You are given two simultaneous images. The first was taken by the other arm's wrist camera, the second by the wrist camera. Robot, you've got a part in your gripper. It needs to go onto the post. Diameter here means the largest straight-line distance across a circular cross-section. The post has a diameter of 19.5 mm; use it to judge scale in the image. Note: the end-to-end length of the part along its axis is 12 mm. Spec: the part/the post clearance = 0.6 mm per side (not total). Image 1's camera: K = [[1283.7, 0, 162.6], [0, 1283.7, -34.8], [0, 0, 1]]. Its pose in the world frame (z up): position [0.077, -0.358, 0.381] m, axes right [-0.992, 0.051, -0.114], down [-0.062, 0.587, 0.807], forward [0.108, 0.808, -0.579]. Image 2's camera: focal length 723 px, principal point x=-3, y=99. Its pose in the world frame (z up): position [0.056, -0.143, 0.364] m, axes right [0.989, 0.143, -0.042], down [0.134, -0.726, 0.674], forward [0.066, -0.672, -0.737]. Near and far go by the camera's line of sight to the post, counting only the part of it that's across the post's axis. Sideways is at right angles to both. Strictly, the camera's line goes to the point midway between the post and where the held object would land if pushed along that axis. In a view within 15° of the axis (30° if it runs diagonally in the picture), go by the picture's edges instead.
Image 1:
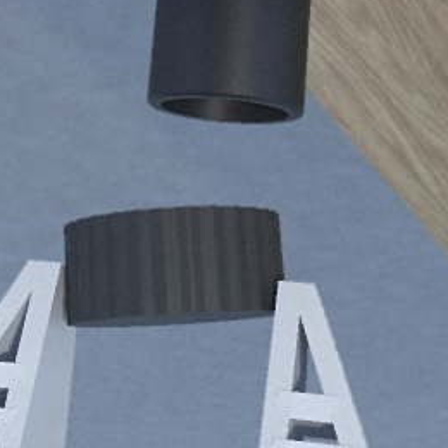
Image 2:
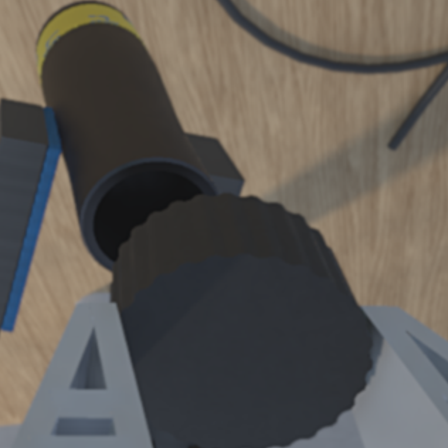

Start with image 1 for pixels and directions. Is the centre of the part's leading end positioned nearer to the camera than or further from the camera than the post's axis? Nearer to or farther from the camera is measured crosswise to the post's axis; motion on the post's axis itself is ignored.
further
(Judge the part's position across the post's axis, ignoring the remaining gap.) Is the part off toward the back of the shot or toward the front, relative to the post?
Toward the back
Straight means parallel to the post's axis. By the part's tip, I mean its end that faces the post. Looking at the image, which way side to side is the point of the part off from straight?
Left
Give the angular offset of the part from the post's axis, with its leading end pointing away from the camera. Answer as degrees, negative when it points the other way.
2
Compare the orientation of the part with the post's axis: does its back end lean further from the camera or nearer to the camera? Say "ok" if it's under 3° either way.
ok
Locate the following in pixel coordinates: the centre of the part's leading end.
x=171, y=221
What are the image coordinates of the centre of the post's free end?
x=224, y=110
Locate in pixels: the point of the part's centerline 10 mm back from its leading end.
x=176, y=306
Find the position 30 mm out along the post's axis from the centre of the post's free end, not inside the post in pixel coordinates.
x=205, y=363
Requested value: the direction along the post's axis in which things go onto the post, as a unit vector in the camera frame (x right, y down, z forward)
[0.09, -0.96, 0.27]
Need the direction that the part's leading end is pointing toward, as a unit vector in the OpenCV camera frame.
[-0.06, -0.95, 0.31]
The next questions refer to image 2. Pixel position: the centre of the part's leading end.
x=222, y=289
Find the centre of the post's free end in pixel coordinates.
x=151, y=222
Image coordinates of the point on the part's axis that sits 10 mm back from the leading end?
x=235, y=349
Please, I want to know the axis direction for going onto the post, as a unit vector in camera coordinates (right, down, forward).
[-0.01, -0.39, 0.92]
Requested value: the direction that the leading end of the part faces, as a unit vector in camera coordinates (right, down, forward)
[0.14, -0.39, 0.91]
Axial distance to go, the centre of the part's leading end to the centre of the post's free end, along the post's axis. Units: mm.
14.0 mm
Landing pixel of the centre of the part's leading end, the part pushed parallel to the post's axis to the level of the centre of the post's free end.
x=191, y=224
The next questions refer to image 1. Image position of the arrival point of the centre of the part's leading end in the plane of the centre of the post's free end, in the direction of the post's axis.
x=181, y=108
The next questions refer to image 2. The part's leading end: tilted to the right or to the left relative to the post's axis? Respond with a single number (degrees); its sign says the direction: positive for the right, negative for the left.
8
